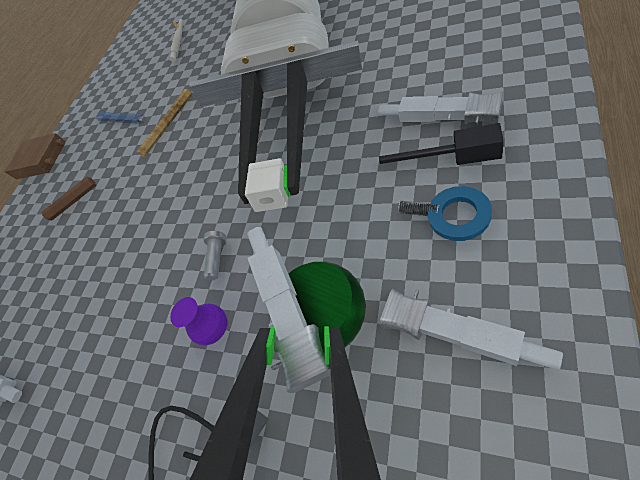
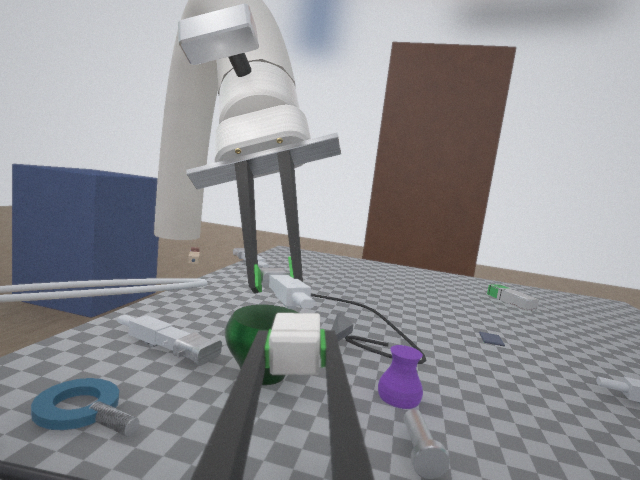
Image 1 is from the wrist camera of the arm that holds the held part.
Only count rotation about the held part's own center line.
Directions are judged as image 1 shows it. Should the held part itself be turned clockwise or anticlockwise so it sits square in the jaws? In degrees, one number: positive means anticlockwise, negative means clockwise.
-18
